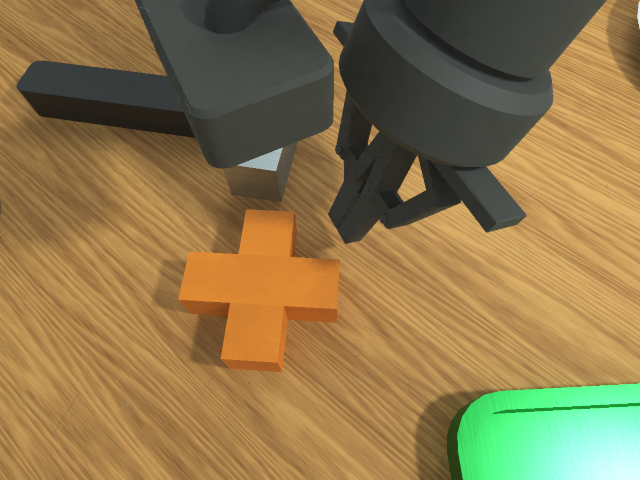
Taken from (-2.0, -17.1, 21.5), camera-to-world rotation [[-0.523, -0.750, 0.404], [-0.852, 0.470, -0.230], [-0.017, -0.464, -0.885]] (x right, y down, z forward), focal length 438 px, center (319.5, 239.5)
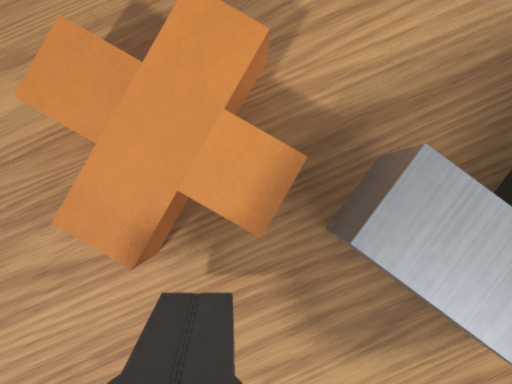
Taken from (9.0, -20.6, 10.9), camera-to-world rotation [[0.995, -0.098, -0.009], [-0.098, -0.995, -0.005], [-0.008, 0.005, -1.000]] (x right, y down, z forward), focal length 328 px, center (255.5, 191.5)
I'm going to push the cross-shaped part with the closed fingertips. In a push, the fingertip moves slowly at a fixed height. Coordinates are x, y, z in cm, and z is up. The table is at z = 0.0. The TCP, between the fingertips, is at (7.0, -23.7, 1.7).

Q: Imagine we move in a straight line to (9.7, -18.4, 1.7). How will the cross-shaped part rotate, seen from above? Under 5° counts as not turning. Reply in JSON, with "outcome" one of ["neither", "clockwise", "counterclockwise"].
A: {"outcome": "counterclockwise"}
